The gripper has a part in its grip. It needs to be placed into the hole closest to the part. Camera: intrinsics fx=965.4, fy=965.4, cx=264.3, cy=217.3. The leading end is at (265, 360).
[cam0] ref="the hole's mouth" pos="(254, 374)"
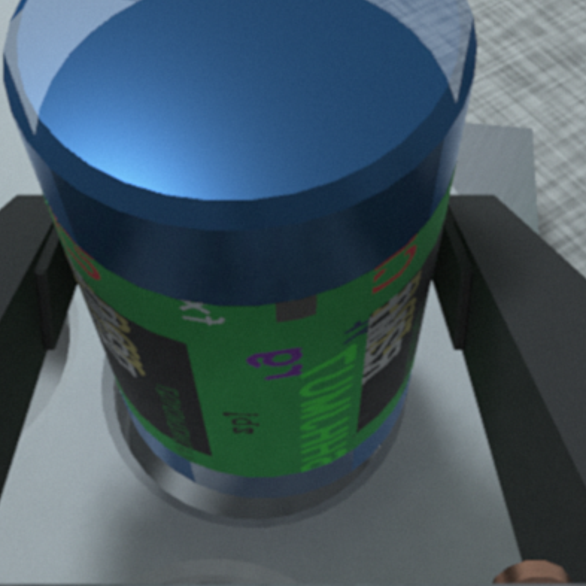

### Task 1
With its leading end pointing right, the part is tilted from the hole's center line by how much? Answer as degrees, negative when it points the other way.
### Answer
2
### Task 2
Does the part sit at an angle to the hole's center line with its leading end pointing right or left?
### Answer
Right
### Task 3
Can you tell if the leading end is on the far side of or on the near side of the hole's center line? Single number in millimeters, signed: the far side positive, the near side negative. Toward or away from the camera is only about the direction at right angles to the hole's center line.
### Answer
-1.7
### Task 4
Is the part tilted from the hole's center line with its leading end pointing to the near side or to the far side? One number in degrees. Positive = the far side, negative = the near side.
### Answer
0
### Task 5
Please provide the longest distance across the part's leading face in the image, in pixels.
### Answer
263 px
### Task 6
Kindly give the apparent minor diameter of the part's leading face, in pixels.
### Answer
239 px
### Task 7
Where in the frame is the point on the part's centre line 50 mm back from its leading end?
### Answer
(251, 195)
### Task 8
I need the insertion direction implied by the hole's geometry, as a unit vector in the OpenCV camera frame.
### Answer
[0.00, 0.56, 0.83]
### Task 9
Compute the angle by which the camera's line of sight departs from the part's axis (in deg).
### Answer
26°
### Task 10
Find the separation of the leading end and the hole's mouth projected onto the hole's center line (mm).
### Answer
9.4 mm
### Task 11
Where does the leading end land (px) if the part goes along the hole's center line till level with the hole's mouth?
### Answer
(265, 382)
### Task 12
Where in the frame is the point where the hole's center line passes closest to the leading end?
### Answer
(253, 351)
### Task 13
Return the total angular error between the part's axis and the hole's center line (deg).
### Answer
2°
